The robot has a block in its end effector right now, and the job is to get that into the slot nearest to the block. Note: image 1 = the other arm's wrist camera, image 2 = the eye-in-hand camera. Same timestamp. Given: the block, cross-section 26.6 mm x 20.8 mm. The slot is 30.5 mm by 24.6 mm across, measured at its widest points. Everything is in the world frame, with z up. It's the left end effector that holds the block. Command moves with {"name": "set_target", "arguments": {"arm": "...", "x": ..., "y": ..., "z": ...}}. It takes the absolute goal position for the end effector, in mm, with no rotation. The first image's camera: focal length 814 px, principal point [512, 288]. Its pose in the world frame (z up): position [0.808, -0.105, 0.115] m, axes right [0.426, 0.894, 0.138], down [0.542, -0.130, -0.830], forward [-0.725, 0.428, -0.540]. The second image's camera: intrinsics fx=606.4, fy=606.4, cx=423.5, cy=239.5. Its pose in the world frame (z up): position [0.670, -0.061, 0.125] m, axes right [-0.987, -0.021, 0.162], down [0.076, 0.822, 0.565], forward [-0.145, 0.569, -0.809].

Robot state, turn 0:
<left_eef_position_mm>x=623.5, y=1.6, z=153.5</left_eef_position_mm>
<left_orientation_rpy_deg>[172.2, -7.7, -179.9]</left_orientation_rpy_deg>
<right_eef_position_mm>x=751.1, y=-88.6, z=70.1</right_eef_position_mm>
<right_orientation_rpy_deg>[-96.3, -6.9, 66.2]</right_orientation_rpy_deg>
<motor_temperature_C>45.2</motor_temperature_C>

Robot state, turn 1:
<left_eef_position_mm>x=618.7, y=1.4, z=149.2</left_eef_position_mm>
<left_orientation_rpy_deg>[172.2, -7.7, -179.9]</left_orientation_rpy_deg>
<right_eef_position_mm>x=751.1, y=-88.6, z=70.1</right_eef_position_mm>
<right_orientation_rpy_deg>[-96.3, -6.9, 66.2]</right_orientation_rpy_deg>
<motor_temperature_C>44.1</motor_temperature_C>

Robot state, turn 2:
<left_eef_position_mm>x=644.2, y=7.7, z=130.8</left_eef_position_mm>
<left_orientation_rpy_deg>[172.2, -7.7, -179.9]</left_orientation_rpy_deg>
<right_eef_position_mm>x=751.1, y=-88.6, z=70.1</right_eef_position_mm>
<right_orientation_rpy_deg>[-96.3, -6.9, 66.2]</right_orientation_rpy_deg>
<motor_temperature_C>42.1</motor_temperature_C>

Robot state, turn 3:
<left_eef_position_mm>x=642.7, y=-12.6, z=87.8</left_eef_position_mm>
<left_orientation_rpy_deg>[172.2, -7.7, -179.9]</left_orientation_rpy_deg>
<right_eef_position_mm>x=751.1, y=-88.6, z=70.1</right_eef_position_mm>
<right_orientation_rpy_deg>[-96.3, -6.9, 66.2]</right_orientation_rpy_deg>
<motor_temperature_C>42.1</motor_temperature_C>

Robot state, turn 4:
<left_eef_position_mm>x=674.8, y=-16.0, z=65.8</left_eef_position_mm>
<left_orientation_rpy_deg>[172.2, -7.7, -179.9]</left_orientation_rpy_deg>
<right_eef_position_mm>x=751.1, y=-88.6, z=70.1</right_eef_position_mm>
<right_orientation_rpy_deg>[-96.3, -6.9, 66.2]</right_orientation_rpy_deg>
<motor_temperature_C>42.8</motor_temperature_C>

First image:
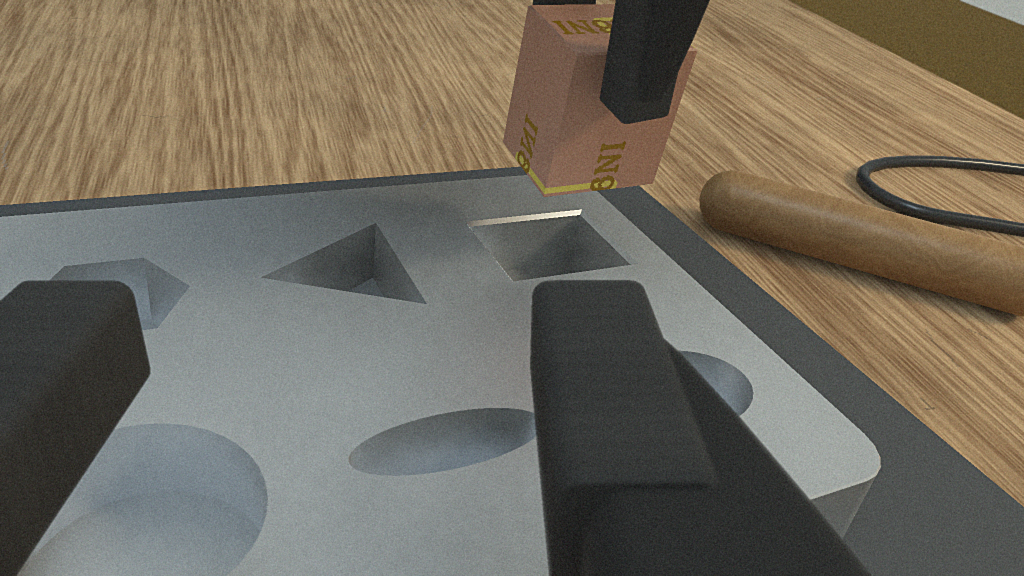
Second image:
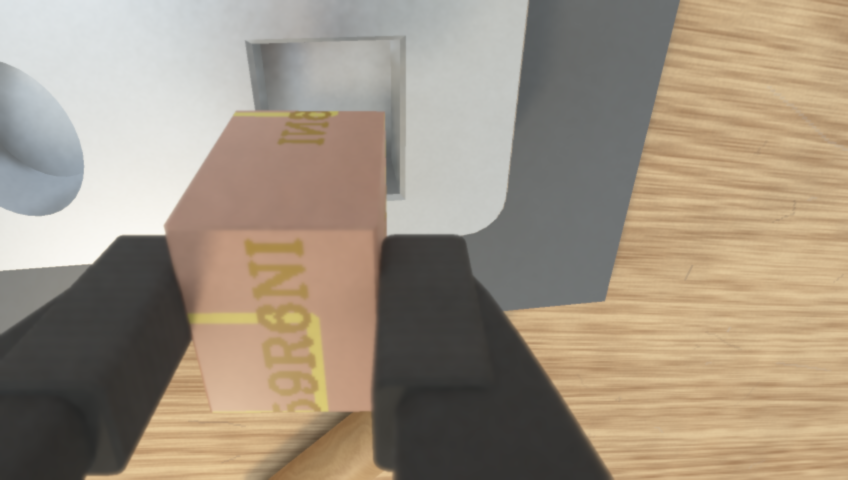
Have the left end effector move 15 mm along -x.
{"name": "set_target", "arguments": {"arm": "left", "x": 659.8, "y": -16.0, "z": 65.8}}

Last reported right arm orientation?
[-96.3, -6.9, 66.2]

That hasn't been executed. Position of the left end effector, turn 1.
x=618.7, y=1.4, z=149.2
